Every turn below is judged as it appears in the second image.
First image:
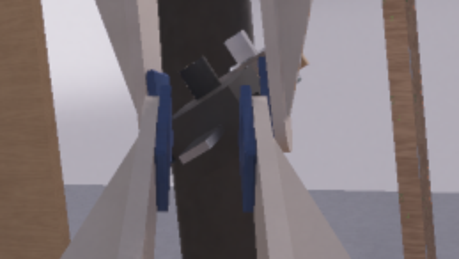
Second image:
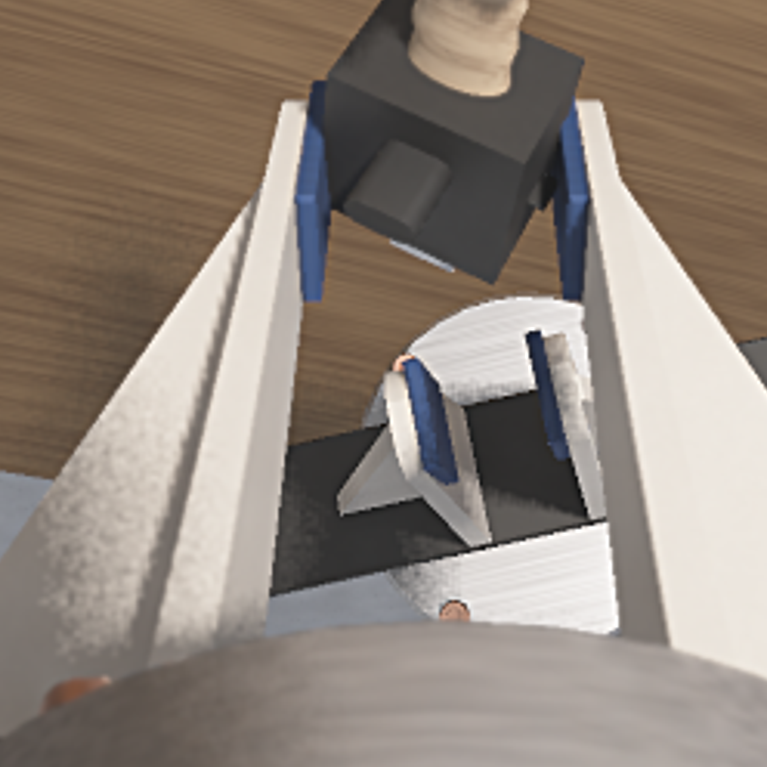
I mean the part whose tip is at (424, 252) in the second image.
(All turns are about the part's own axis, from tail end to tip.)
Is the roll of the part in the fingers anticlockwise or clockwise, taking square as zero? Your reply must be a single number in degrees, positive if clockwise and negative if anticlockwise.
26
